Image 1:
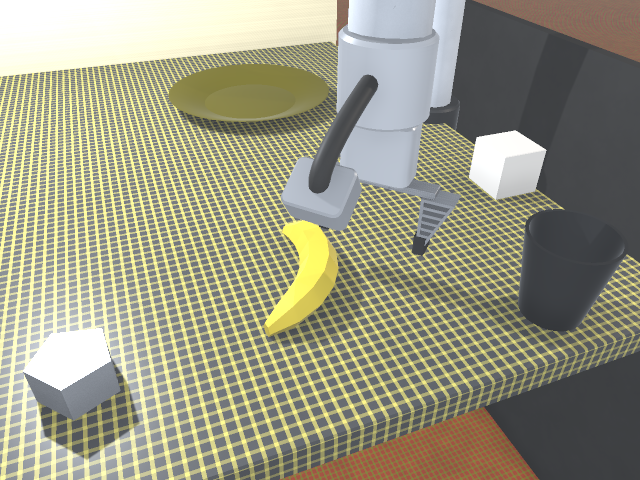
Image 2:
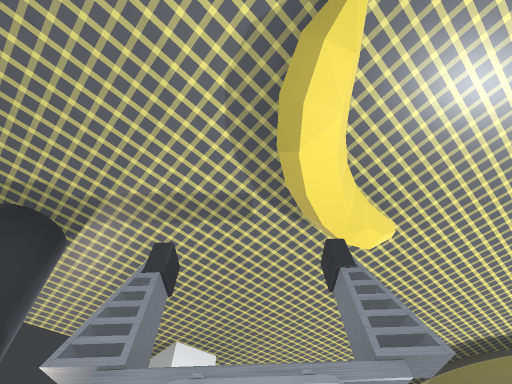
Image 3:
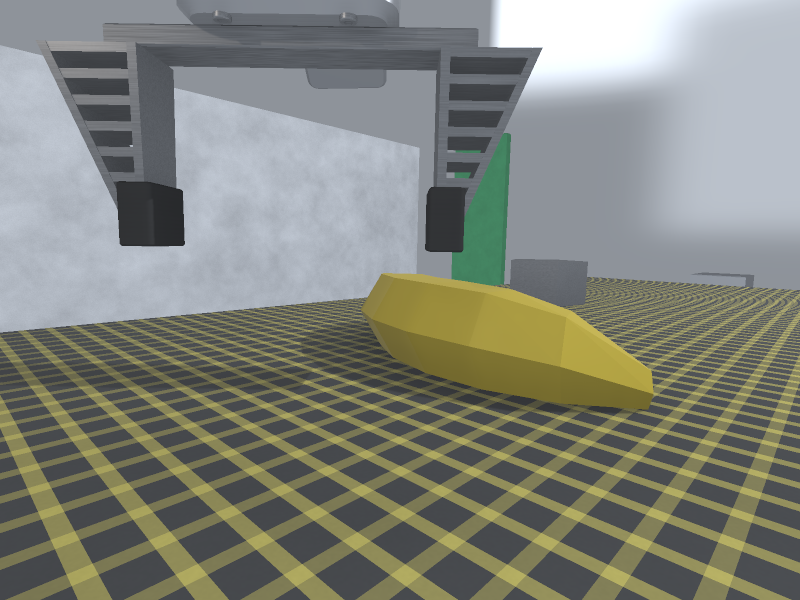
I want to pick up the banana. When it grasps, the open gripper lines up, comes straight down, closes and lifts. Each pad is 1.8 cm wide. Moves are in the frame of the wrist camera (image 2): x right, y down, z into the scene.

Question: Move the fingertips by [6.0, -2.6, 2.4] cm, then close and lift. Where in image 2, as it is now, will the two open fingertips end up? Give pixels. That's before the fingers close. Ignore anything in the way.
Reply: [282, 206] and [404, 203]

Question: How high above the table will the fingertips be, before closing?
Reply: 1.0 cm

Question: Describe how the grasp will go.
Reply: It's held firmly, and lifts cleanly.

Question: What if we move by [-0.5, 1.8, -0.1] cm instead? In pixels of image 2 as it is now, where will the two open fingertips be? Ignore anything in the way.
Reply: [167, 289] and [314, 286]

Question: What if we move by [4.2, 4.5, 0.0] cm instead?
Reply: [254, 337] and [398, 332]

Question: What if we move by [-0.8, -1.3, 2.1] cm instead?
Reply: [175, 225] and [300, 223]

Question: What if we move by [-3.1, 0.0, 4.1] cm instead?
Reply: [153, 240] and [264, 237]

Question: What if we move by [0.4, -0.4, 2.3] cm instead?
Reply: [194, 239] and [318, 237]

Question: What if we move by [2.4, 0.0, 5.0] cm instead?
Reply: [230, 238] and [336, 235]
